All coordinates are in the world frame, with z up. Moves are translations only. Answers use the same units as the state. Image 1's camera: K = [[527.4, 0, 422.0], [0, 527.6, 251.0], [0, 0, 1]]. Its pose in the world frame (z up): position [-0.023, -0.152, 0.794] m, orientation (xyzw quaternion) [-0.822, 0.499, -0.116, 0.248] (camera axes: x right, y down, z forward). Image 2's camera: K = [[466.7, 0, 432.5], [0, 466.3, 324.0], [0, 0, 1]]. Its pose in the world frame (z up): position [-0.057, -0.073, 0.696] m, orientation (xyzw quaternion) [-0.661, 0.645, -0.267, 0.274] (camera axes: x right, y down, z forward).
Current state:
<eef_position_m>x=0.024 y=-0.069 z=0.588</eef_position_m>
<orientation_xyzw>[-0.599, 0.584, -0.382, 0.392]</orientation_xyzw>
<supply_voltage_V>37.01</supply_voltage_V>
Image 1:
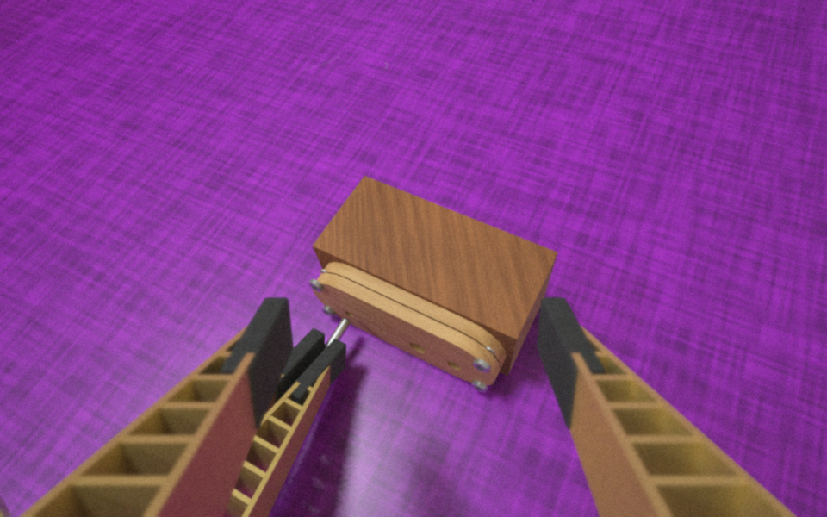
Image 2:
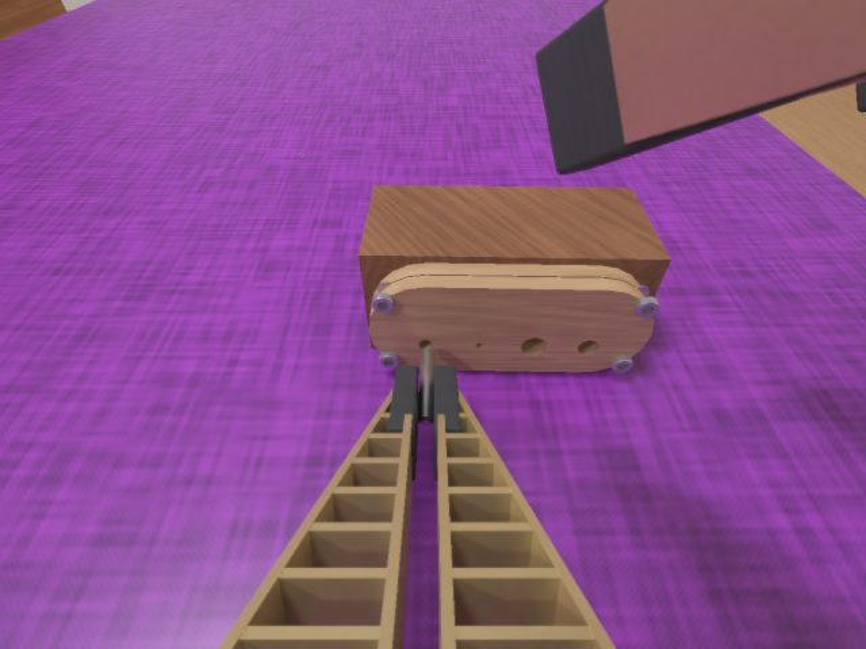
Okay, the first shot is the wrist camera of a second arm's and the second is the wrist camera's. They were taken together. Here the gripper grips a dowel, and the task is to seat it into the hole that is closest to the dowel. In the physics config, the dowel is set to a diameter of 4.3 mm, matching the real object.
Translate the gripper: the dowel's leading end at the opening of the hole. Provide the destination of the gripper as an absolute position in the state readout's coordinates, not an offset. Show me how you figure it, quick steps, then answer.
Now at x=0.024 y=-0.069 z=0.588
Move by x=0.003 y=0.001 z=-0.001
x: 0.024 + 0.003 = 0.027
y: -0.069 + 0.001 = -0.068
z: 0.588 - 0.001 = 0.587
Answer: x=0.027 y=-0.068 z=0.587
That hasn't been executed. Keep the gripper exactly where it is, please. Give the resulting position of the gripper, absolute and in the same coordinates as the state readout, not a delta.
x=0.024 y=-0.069 z=0.588
